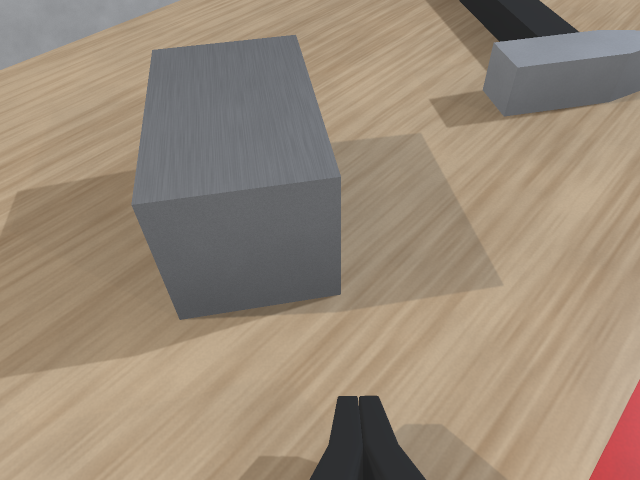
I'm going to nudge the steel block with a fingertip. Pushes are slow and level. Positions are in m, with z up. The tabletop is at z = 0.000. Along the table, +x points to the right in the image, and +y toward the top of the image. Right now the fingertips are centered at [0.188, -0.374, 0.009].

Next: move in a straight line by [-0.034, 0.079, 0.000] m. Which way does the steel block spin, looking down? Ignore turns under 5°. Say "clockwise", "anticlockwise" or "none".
none
